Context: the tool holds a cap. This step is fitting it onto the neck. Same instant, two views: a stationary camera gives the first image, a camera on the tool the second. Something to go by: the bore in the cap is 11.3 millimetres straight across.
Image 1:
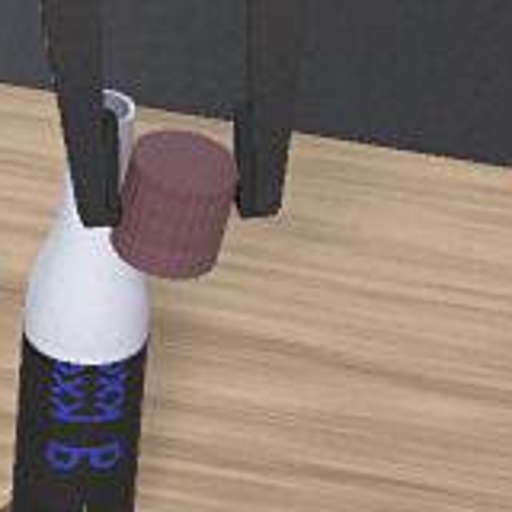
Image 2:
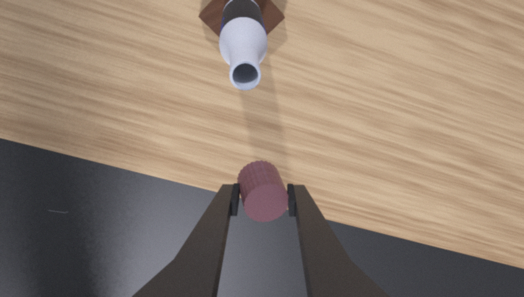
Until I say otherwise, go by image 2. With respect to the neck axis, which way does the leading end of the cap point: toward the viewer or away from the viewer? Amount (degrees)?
toward, 1°
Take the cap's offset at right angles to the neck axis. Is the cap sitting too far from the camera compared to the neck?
Yes
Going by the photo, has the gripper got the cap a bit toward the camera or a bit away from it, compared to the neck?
A bit away from the camera, 39.8 mm.
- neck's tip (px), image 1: (102, 107)
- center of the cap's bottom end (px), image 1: (163, 247)
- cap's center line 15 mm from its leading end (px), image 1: (185, 163)
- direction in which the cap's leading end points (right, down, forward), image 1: [-0.17, 0.81, 0.56]
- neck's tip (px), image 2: (245, 75)
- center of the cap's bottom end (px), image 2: (258, 178)
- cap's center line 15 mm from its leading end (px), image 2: (266, 202)
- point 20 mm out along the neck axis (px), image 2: (246, 99)
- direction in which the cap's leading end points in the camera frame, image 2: [-0.20, -0.49, 0.85]
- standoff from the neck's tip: 1.3 mm
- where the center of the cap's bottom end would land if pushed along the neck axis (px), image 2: (258, 176)
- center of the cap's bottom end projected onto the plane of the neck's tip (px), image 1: (162, 255)
